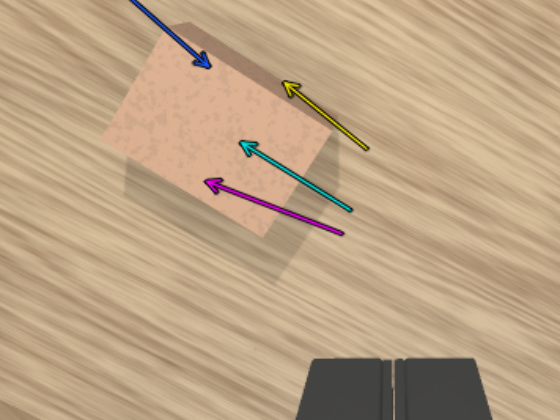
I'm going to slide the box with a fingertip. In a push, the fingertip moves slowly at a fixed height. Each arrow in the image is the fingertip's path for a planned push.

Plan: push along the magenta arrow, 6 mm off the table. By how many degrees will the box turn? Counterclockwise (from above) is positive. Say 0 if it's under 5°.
-43
